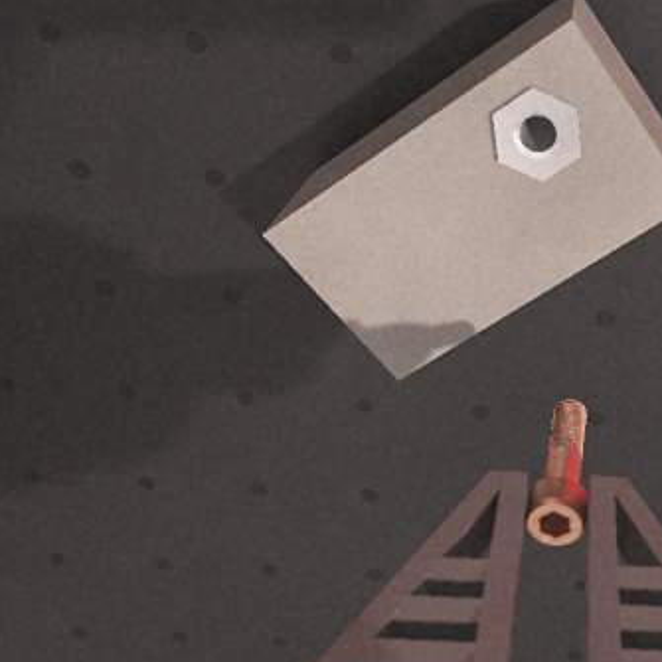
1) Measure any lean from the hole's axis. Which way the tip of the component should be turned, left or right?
It should be turned to the left.

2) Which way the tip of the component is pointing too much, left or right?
It points too much to the right.

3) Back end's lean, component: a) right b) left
b

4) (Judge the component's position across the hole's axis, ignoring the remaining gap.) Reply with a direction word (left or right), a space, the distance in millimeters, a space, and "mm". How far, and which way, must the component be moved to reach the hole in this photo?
left 9 mm

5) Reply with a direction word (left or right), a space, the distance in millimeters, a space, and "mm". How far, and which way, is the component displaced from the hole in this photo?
right 9 mm

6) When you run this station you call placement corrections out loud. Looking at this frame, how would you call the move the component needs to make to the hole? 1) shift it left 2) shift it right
1

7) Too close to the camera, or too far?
Too far.

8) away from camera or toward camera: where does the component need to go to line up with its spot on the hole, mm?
toward camera, 32 mm
